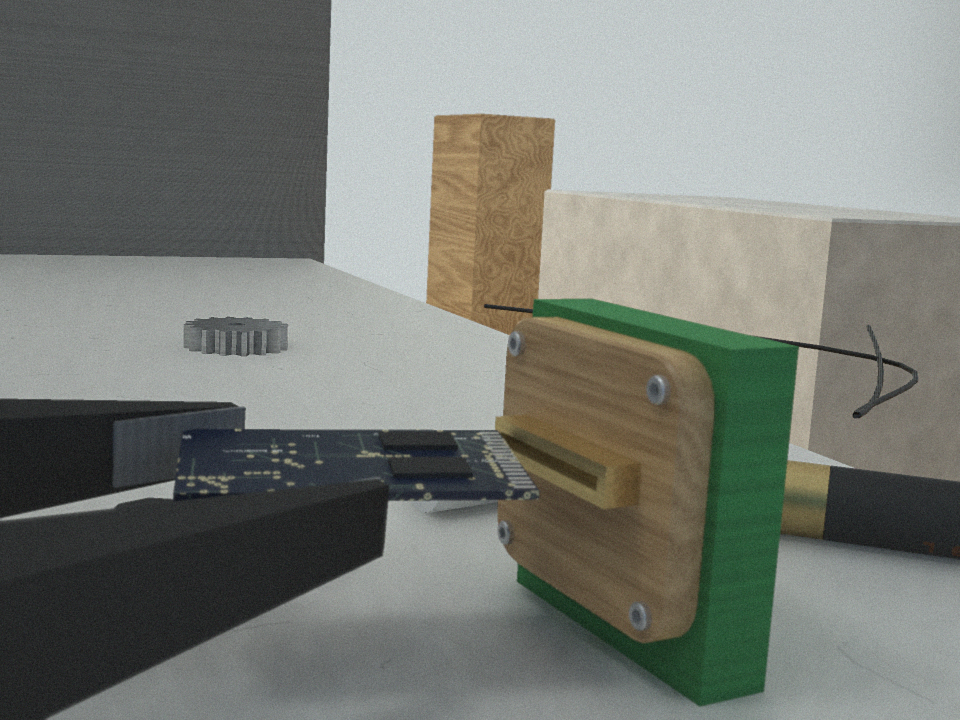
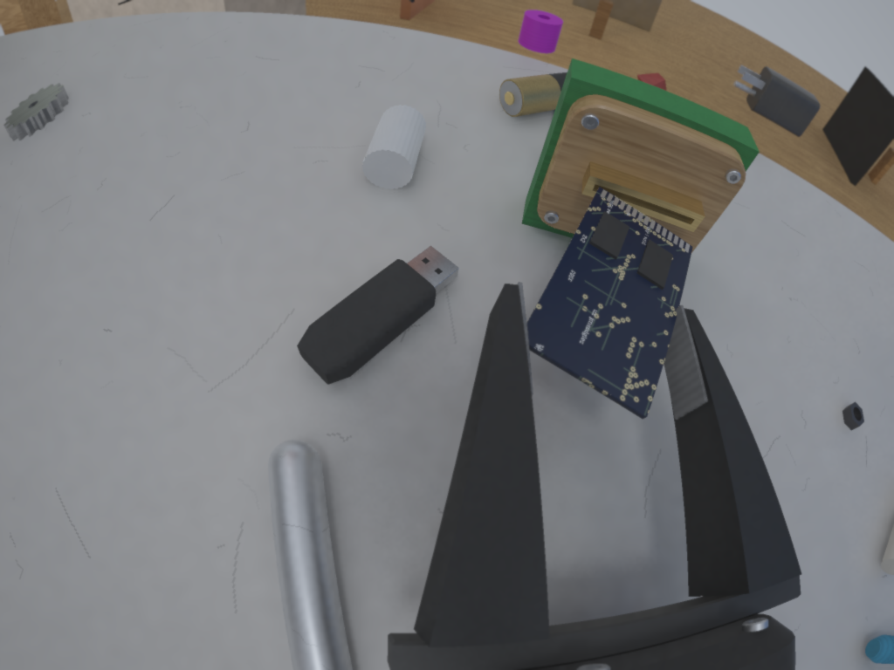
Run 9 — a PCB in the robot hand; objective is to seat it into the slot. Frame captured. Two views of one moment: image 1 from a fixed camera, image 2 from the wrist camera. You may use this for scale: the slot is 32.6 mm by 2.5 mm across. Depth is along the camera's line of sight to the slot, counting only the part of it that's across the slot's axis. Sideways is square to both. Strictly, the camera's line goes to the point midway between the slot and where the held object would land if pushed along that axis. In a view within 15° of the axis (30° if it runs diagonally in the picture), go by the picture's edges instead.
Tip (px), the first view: (517, 462)
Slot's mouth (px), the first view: (545, 459)
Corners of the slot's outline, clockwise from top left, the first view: (500, 431), (597, 476), (596, 491), (500, 444)
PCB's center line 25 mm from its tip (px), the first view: (375, 462)
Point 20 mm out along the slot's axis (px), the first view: (444, 468)
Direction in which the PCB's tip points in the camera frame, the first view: [0.98, 0.02, 0.21]
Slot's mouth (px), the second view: (645, 204)
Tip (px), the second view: (646, 217)
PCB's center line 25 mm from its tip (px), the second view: (625, 275)
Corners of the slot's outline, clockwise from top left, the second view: (595, 184), (694, 219), (690, 224), (592, 190)
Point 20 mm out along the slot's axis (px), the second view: (650, 254)
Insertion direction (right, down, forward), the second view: [0.22, -0.84, 0.50]
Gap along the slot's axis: 5.7 mm
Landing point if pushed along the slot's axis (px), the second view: (644, 204)
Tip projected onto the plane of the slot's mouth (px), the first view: (545, 459)

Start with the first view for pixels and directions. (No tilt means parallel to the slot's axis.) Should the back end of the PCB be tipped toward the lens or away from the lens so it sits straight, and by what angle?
Toward the lens, 16°

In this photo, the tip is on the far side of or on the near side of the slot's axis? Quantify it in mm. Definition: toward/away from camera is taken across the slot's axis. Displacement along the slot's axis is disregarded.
0.1 mm to the far side

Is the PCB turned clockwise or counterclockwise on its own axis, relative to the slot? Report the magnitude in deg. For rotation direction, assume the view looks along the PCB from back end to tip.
4° clockwise

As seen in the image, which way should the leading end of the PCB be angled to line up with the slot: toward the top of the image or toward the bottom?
top

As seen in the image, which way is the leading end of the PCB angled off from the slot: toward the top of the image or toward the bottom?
bottom

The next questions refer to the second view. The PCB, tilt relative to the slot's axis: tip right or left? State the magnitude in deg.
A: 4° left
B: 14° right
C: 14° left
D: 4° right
B

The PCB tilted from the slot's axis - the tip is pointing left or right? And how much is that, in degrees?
14° right

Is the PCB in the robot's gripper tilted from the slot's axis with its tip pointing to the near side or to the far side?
Far side

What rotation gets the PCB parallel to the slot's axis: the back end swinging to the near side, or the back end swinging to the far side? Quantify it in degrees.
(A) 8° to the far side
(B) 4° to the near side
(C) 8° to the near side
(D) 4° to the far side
A
